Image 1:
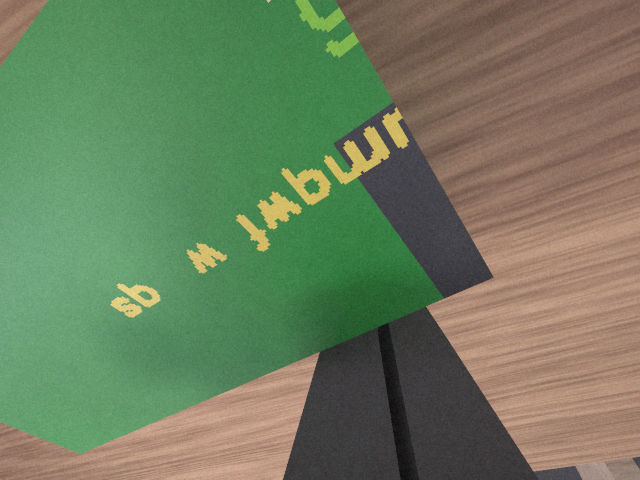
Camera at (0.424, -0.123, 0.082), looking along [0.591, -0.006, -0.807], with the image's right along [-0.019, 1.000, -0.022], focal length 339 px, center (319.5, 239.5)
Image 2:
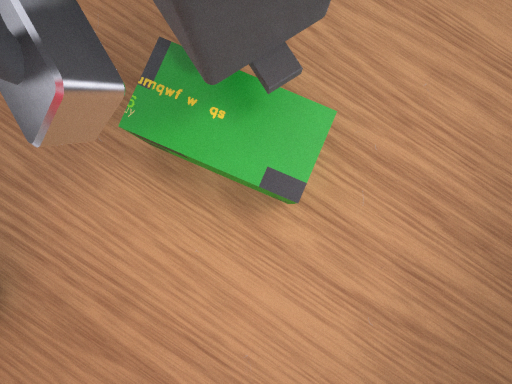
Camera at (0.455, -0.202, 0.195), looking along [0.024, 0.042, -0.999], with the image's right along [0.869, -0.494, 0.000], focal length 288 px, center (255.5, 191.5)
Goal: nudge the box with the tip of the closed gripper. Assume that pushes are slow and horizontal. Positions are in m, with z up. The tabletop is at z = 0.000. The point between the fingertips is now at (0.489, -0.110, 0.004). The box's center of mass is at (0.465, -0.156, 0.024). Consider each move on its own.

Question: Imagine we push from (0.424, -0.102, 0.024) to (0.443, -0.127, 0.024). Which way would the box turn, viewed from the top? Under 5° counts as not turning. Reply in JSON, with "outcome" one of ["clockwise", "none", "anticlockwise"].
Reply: {"outcome": "none"}

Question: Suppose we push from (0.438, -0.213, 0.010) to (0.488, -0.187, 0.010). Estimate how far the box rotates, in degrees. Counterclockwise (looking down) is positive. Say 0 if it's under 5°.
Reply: 34

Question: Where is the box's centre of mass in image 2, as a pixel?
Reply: (231, 130)
